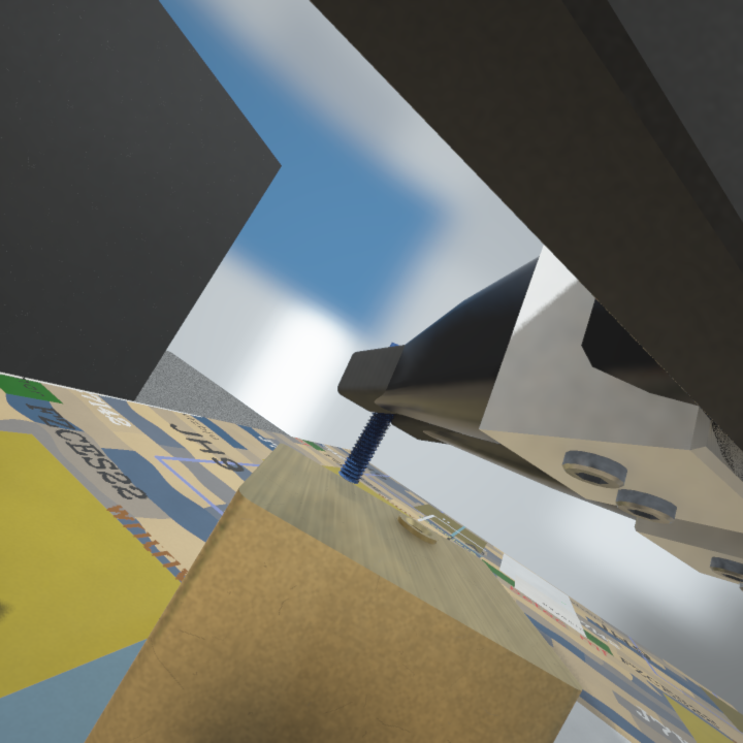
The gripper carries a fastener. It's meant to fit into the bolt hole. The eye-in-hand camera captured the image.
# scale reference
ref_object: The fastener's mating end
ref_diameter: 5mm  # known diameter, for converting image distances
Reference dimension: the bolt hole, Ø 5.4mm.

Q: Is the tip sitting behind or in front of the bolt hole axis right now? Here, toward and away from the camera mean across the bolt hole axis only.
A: In front

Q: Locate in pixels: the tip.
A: (348, 478)

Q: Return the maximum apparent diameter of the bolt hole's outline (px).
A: 24

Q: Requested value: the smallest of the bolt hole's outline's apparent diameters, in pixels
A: 4

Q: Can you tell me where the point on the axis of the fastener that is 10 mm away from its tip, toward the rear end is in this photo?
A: (371, 436)

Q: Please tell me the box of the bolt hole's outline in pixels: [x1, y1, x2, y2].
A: [408, 519, 428, 533]

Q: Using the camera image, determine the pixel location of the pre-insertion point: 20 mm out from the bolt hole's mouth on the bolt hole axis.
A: (461, 452)

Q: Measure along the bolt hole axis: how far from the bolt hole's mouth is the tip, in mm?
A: 3.0 mm

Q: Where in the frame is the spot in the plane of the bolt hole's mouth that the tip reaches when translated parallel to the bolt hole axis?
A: (340, 490)

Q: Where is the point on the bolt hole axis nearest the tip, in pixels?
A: (425, 515)
